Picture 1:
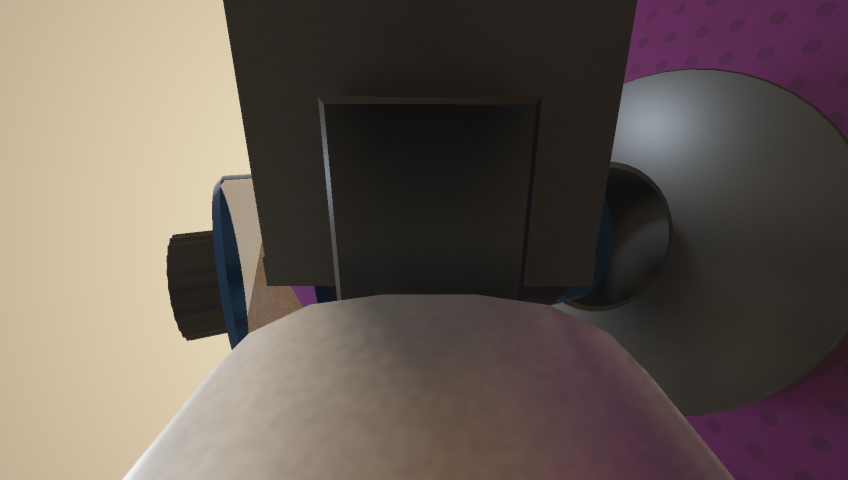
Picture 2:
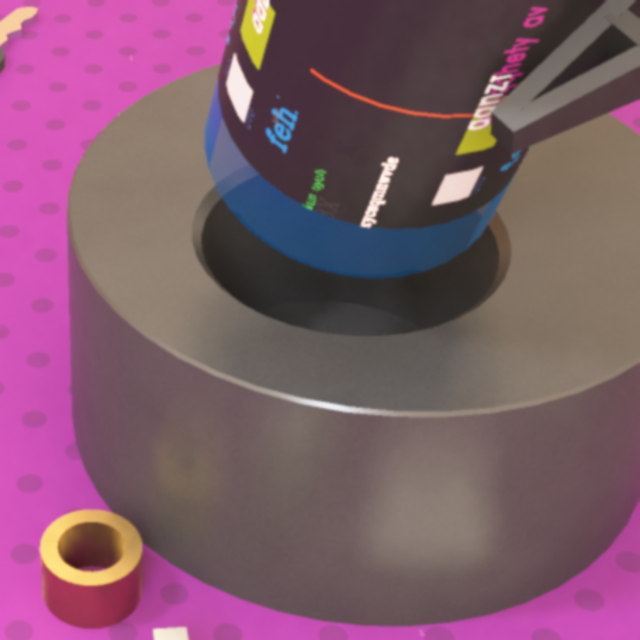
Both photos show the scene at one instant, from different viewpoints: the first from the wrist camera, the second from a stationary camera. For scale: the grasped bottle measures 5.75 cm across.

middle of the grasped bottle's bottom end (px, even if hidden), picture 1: (555, 227)
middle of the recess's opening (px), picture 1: (589, 235)
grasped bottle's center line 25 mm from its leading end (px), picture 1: (503, 236)
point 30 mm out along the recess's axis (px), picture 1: (544, 225)
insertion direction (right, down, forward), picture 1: [0.82, 0.13, 0.56]
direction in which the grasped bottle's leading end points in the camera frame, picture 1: [0.92, -0.14, 0.38]
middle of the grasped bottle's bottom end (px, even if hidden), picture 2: (350, 159)
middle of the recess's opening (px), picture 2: (349, 235)
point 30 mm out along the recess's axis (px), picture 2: (364, 107)
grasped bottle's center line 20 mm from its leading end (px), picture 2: (376, 91)
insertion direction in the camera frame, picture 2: [0.03, 0.76, 0.65]
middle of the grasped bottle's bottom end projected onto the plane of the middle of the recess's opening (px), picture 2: (341, 241)
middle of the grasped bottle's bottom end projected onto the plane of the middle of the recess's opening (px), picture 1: (584, 234)
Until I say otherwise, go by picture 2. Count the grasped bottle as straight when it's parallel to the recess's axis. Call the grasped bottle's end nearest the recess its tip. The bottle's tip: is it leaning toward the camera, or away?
away
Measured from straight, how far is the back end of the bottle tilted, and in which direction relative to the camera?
16.9°, toward the camera
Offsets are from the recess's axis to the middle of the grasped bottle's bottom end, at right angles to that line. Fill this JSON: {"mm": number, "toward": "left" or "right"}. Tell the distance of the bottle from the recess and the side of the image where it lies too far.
{"mm": 1.4, "toward": "left"}
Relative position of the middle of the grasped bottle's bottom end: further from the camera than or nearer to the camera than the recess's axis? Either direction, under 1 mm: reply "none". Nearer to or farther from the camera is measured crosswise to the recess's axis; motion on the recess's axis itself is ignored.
nearer
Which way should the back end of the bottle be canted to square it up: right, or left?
It should be canted left.
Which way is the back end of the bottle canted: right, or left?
It's canted right.
